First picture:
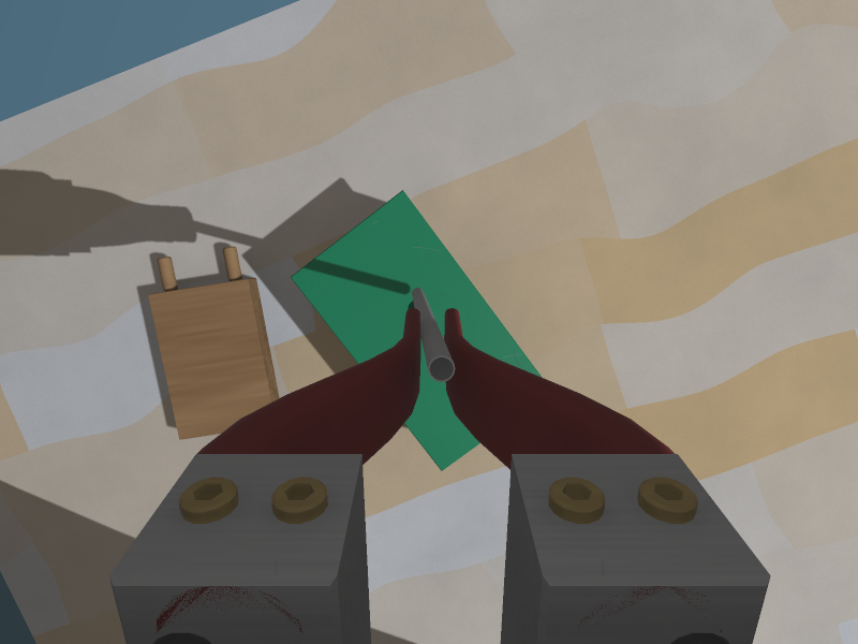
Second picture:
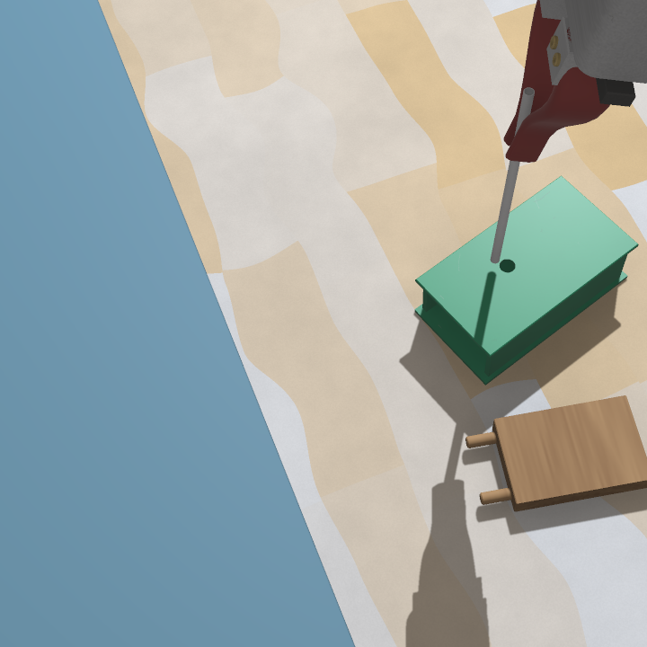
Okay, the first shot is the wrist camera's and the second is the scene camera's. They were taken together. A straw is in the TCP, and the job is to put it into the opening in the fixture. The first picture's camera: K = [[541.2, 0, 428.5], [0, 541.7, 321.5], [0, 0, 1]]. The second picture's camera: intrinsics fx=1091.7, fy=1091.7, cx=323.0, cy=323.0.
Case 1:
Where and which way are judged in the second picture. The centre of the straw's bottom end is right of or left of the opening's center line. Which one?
left
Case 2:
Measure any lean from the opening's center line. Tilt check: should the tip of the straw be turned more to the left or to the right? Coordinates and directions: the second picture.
right
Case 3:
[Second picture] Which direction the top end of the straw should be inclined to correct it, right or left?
It should be inclined to the left.
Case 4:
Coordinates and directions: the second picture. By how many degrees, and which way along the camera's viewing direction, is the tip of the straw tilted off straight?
4° toward the camera
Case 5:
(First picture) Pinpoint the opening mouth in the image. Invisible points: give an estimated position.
(417, 309)
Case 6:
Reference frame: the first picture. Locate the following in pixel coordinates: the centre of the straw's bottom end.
(417, 293)
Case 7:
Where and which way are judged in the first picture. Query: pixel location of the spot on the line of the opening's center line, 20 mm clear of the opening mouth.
(416, 314)
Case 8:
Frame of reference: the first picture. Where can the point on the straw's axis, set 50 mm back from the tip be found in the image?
(423, 312)
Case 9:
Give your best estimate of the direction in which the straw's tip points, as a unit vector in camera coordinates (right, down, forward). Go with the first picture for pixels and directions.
[-0.05, -0.16, 0.99]
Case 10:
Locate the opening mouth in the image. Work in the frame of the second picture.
(507, 265)
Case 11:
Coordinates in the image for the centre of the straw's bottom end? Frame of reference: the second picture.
(494, 259)
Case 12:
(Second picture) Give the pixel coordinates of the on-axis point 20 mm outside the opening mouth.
(511, 243)
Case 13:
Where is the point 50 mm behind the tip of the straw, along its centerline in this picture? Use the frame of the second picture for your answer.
(508, 194)
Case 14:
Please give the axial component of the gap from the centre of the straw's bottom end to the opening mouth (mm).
5.8 mm
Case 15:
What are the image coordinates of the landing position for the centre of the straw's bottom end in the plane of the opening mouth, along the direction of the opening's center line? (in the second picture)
(494, 266)
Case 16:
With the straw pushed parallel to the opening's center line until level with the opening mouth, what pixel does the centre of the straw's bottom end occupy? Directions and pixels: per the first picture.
(418, 292)
